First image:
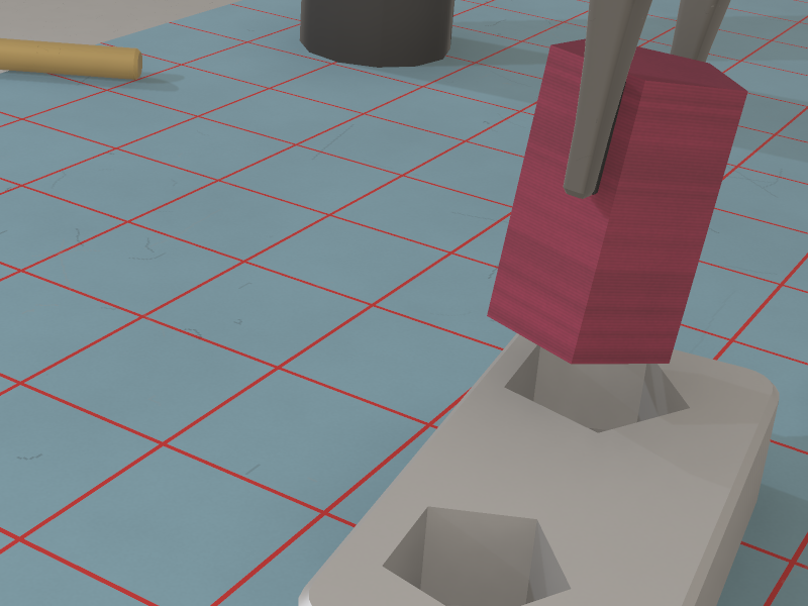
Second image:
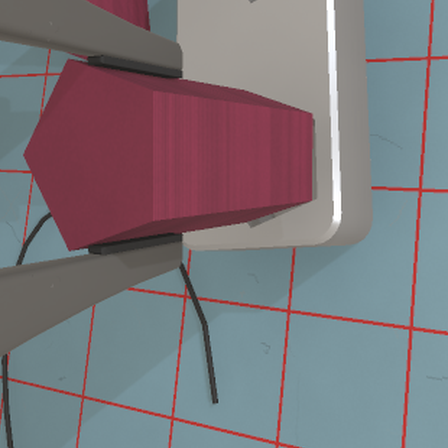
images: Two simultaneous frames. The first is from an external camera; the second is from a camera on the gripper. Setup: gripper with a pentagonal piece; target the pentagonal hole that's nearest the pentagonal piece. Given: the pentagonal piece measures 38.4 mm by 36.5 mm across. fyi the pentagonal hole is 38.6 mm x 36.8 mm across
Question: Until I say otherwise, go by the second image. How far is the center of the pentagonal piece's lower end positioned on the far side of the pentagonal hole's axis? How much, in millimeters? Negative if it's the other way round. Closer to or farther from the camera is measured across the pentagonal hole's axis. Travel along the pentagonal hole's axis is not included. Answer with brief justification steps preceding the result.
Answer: The second image: leading end at (262,156), pentagonal hole at (267,163)
The first image: leading end at (579,329), pentagonal hole at (596,382)
Let g be the gap along the axis, d the offset away from the second image's camera, and s the offset downward in the second image
s ≈ -1.6 mm
In the second image it looks 1.9 mm out along the axis: 0.53 g + 0.85 d + 0.01 s = 1.9
In the first image it looks 10.5 mm out along the axis: 0.87 g - 0.26 d + 0.41 s = 10.5
Solving: g = 11.4 mm, d = -4.8 mm
Final answer: -4.8
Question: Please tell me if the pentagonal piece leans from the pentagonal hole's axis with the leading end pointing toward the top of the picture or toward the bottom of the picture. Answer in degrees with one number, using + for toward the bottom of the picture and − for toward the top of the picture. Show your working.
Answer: Leading end at (262,156)
50 mm back along its center line: (120,155)
If it were straight, that would be at (134,120)
The difference has a component of 37.5 px toward the bottom of the picture
At about 4.88 px/mm, that's 37.5 / 4.88 = 7.7 mm
Its rear end leans asin(7.7 / 50) = 9° that way, so its leading end points toward the top of the picture
Final answer: -9
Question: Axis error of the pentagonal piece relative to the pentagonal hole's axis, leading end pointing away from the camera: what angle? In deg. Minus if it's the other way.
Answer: -2
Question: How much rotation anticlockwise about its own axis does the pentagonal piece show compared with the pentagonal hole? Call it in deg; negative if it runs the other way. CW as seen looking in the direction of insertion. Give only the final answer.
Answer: -7
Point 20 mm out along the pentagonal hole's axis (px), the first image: (608,298)
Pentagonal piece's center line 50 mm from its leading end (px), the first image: (640,99)
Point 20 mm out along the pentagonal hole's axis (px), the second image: (230,153)
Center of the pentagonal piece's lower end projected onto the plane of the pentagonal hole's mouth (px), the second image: (282,162)
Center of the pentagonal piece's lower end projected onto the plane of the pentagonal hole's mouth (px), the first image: (573,376)
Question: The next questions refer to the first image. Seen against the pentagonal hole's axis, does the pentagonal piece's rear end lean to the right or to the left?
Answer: Right
